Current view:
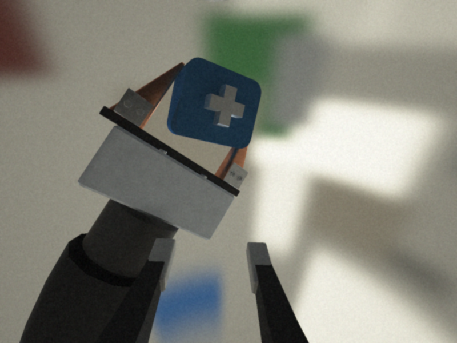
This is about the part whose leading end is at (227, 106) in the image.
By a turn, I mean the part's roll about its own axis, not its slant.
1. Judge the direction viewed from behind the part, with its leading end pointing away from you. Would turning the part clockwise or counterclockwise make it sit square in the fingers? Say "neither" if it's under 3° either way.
counterclockwise

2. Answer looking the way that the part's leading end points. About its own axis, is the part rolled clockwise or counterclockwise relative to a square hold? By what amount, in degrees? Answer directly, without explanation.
clockwise, 21°

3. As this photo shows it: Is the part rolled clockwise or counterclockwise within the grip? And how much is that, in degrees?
counterclockwise, 21°
